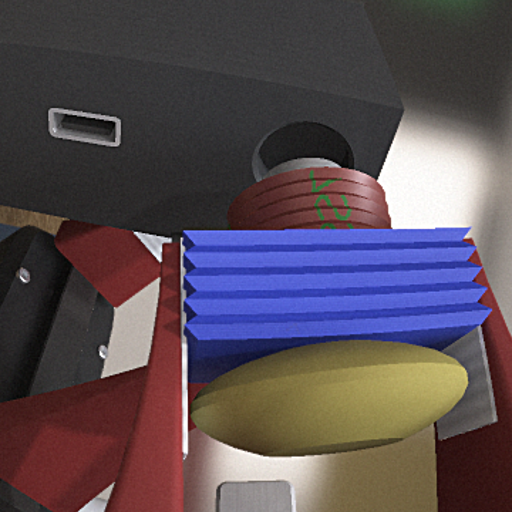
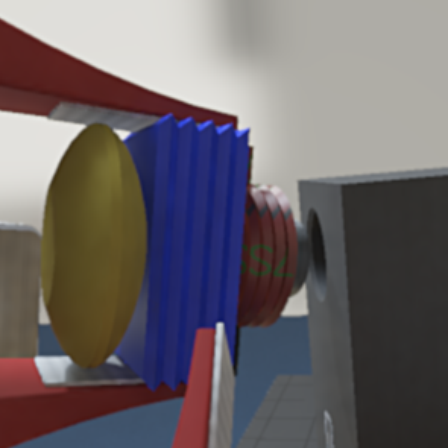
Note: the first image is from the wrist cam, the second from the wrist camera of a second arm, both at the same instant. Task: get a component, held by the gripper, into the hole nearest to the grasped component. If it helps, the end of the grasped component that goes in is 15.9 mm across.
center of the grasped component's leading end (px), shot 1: [302, 182]
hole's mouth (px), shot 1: [303, 165]
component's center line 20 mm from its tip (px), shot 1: [317, 289]
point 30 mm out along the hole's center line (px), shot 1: [305, 290]
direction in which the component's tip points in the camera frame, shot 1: [0.00, -0.85, 0.52]
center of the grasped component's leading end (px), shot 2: [291, 258]
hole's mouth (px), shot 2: [316, 254]
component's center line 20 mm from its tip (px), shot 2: [194, 252]
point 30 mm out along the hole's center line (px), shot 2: [163, 270]
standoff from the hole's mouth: 5.0 mm
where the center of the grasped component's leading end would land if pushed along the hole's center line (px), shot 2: [316, 255]
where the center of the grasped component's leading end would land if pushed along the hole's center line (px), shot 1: [302, 166]

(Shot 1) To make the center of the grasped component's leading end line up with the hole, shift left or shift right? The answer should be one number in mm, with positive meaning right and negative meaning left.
0.2

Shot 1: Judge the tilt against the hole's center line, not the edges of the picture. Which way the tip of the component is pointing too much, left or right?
It points too much to the left.

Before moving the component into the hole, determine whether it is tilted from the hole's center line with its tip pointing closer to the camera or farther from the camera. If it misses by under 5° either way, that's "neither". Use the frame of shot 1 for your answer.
closer

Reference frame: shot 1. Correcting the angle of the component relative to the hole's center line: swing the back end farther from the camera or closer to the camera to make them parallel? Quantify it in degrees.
20° closer
